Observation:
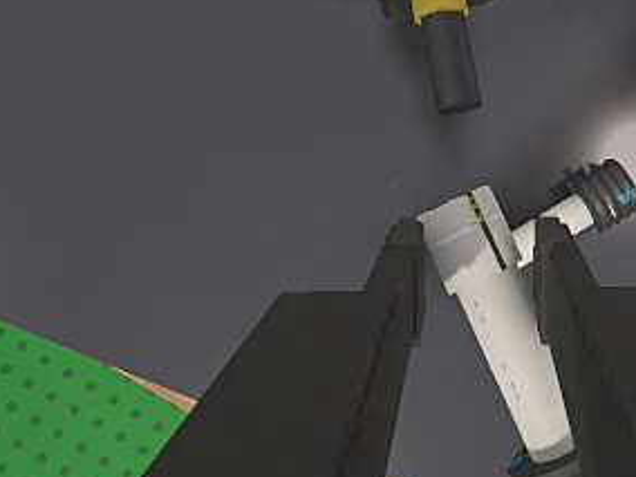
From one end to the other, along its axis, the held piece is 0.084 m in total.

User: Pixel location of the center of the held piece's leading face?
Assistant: [452, 202]
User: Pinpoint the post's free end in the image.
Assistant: [460, 108]
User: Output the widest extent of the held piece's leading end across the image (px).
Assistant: 81
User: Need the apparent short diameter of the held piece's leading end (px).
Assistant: 6
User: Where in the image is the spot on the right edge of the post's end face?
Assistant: [482, 104]
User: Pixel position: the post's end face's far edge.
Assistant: [460, 113]
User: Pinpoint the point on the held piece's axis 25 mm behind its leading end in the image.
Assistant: [496, 299]
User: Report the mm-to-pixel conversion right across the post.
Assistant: 4.1
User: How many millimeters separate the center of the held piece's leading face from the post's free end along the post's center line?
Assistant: 21.9 mm
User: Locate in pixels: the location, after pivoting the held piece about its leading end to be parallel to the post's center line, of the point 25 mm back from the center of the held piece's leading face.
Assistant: [472, 307]
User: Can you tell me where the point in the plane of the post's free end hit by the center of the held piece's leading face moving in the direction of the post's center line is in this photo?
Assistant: [435, 114]
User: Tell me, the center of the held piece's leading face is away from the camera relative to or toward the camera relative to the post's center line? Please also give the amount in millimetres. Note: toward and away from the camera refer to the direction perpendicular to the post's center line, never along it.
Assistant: Can't tell exactly from this view: somewhere between 4.0 mm toward and 7.0 mm away. A closer look or another angle would help.
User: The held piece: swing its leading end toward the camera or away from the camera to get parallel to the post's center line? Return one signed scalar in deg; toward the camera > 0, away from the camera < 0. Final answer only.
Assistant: -0.2
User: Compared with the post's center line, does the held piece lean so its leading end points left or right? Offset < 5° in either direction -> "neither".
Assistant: left
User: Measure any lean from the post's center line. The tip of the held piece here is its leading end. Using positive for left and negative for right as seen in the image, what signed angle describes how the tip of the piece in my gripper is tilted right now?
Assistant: 13.7°
